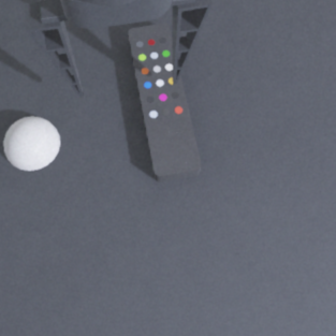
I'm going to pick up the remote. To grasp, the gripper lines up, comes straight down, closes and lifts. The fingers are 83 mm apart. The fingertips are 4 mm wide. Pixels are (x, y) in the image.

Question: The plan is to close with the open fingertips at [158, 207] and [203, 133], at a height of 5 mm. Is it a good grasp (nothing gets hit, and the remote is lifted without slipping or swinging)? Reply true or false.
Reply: false
